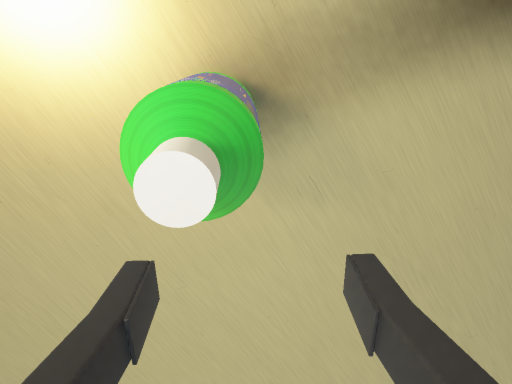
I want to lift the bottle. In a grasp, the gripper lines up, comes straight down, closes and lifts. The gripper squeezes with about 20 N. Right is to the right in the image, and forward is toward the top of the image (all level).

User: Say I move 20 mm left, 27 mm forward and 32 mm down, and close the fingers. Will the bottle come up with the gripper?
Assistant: Yes.

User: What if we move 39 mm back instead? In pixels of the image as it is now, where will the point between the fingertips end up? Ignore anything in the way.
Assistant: [251, 363]

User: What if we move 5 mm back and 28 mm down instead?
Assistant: [250, 247]

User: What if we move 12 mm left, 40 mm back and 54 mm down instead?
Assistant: [227, 280]

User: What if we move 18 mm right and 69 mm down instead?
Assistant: [283, 199]

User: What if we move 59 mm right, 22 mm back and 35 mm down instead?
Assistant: [378, 270]

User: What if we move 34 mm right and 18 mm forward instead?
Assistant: [356, 229]

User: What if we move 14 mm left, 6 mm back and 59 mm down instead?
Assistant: [222, 218]

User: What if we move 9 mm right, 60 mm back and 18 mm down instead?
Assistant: [271, 365]
